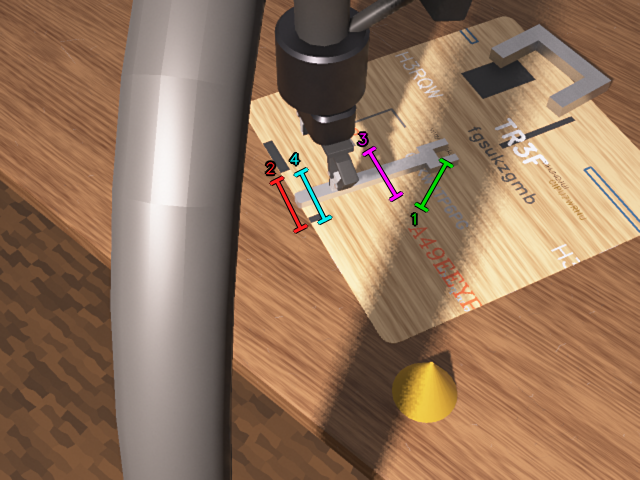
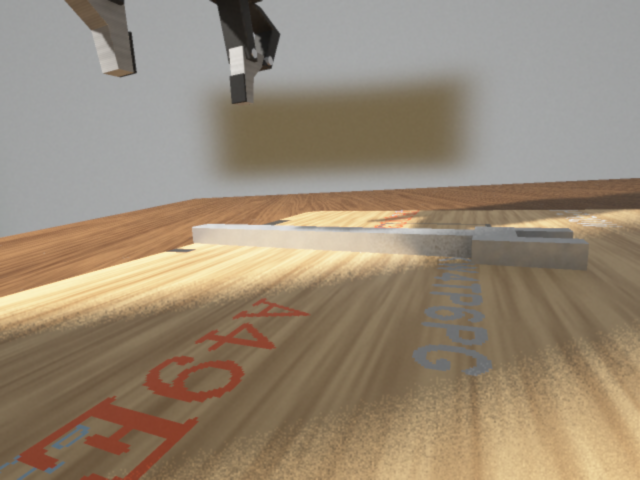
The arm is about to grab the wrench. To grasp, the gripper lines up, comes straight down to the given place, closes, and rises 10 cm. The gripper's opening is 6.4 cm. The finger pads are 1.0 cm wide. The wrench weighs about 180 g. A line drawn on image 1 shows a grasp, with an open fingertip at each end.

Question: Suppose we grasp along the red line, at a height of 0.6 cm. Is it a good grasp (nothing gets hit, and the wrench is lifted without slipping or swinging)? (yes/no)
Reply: no
